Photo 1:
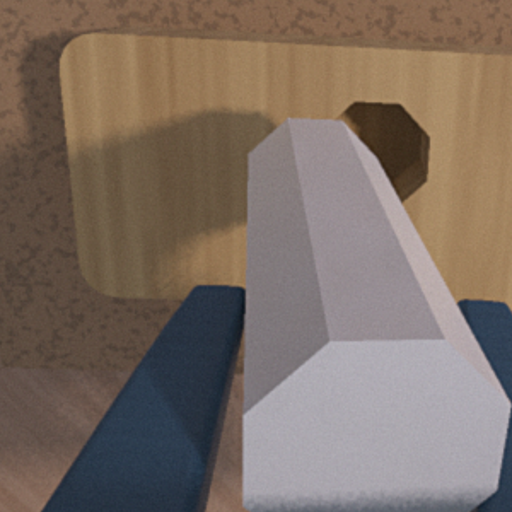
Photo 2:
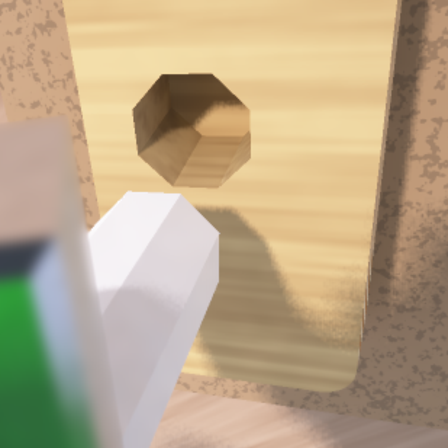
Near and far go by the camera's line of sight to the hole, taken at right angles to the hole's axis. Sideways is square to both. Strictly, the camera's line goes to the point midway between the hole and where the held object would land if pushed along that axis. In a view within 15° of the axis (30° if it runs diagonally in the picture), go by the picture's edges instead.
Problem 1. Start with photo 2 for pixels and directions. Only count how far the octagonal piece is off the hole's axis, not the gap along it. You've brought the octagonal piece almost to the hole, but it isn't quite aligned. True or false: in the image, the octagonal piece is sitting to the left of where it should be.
False
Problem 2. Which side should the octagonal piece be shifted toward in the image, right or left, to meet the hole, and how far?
Left, 5.3 mm
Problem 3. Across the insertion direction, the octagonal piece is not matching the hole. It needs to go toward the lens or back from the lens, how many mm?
Toward the lens, 9.8 mm.
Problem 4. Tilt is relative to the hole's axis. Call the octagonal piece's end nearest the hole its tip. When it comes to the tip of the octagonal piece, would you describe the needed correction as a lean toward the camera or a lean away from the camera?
Toward
